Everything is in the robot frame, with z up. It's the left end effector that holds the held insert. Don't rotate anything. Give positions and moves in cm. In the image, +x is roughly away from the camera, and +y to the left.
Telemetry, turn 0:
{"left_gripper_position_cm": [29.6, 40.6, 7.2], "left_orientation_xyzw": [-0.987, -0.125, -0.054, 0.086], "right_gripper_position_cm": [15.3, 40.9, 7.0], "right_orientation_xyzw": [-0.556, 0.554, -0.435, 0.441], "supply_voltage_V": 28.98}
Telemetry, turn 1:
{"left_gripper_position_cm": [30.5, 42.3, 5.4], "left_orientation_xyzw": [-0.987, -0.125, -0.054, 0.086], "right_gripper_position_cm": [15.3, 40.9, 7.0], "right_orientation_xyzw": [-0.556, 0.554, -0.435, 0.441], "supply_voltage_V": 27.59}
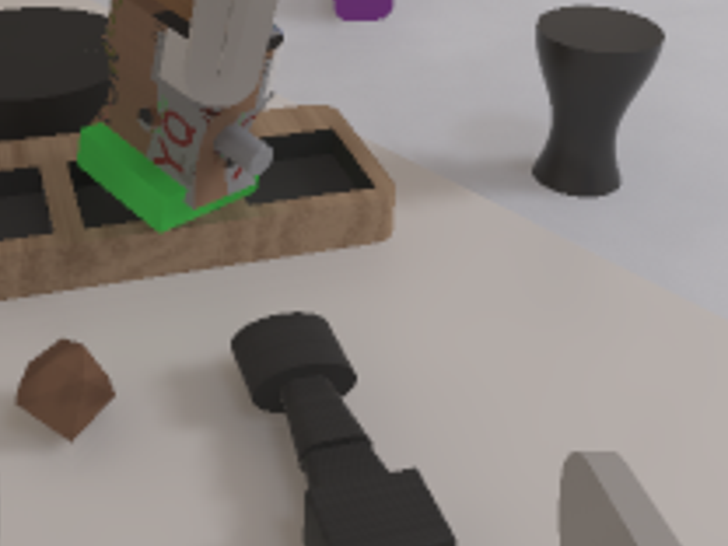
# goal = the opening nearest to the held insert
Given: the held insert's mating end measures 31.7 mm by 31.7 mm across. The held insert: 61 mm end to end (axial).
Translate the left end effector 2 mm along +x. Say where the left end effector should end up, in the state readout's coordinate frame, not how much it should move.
[30.7, 42.3, 5.4]
